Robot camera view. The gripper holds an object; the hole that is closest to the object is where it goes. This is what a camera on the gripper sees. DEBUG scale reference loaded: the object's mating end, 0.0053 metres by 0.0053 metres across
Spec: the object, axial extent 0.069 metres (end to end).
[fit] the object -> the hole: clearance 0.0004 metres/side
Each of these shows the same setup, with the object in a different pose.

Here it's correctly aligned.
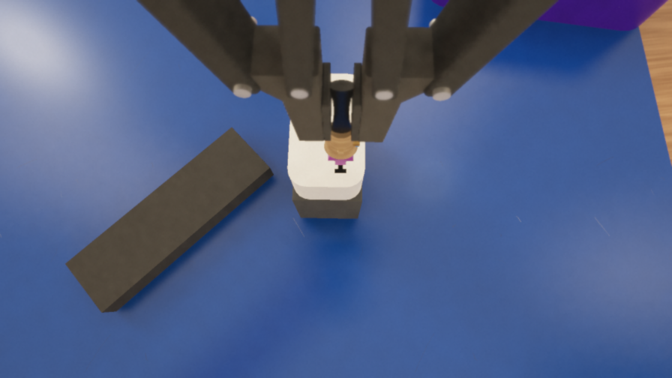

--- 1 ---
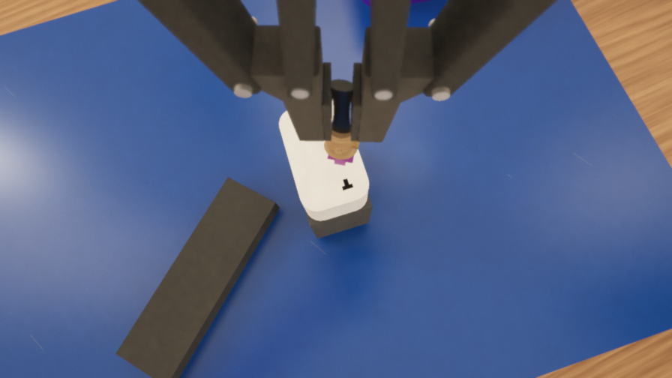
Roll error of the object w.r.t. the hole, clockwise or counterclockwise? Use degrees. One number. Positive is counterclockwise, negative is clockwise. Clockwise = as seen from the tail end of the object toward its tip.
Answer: -27.2
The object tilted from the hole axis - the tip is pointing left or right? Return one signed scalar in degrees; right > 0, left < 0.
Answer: -2.1
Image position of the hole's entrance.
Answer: (346,184)
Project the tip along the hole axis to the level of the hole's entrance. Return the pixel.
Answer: (342,178)
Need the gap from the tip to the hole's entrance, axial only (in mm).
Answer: 30 mm

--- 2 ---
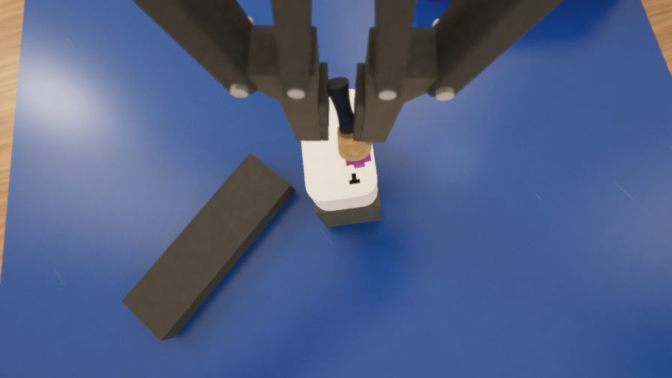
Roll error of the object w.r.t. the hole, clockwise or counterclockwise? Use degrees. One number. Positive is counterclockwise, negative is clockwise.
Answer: 2.1
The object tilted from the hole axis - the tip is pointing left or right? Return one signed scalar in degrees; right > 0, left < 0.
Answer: 2.1
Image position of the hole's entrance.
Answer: (354,178)
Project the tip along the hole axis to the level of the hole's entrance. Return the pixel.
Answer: (361,177)
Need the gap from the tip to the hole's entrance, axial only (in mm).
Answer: 26 mm

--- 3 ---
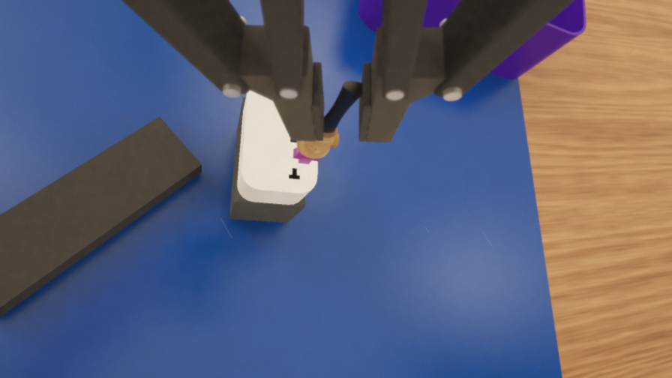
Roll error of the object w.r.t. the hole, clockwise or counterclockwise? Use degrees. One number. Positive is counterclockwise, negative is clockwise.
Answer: -0.4
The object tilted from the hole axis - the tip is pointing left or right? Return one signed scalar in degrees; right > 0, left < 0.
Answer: 0.0
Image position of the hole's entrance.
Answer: (294,173)
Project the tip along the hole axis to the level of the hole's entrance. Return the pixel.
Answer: (294,170)
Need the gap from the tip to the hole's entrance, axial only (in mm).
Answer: 20 mm
